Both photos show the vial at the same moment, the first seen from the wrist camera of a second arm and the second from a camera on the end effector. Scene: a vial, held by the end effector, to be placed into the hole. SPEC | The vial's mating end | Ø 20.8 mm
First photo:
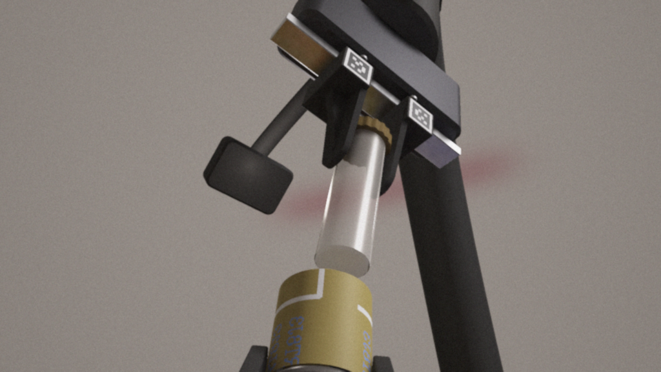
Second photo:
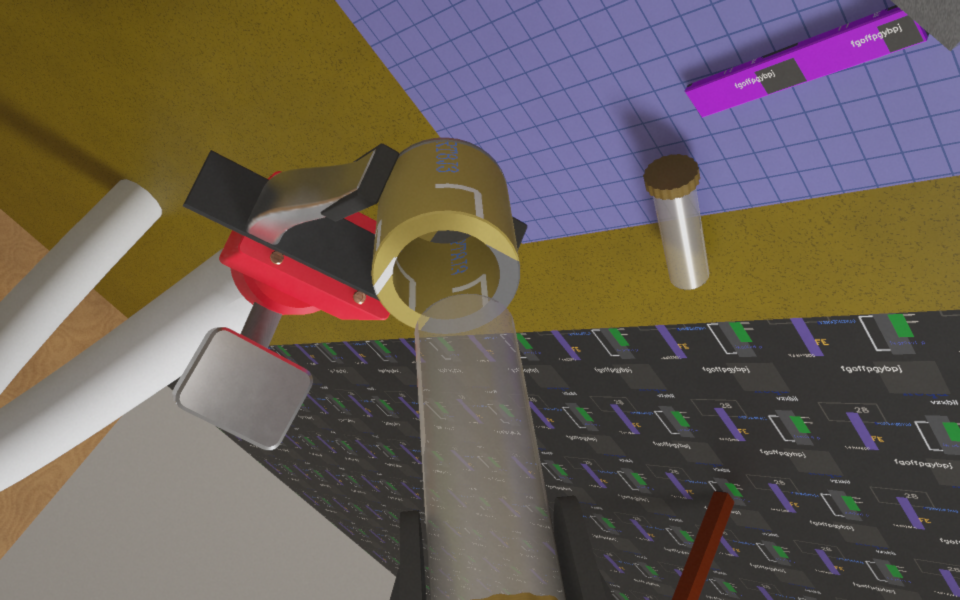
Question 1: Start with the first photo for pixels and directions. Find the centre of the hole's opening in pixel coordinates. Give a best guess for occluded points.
(325, 297)
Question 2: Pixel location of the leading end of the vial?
(341, 264)
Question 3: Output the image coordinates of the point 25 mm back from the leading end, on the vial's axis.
(350, 214)
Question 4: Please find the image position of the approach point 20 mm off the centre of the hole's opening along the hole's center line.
(328, 253)
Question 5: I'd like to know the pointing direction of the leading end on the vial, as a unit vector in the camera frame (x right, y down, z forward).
[-0.16, 0.70, -0.69]
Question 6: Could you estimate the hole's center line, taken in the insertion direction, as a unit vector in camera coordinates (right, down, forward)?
[-0.06, 0.67, -0.74]
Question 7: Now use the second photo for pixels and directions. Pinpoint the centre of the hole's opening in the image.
(446, 276)
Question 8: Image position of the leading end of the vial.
(464, 328)
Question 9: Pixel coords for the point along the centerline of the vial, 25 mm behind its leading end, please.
(475, 420)
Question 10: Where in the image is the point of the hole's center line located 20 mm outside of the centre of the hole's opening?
(447, 332)
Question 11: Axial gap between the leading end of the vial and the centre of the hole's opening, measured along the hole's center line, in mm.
14 mm
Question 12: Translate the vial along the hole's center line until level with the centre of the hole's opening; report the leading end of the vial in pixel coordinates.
(462, 290)
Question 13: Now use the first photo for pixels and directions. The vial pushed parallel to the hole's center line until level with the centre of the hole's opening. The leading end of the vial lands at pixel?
(339, 296)
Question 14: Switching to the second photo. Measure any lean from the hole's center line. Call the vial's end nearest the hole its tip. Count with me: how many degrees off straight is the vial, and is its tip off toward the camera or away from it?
5.7 degrees, toward the camera.
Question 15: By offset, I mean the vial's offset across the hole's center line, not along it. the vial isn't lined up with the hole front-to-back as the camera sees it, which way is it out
back, away from the camera
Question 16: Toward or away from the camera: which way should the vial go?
Toward the camera
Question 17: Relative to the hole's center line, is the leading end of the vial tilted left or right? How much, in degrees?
2.8° left
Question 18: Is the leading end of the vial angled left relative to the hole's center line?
Yes
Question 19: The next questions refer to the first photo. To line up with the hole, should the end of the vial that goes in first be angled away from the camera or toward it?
toward
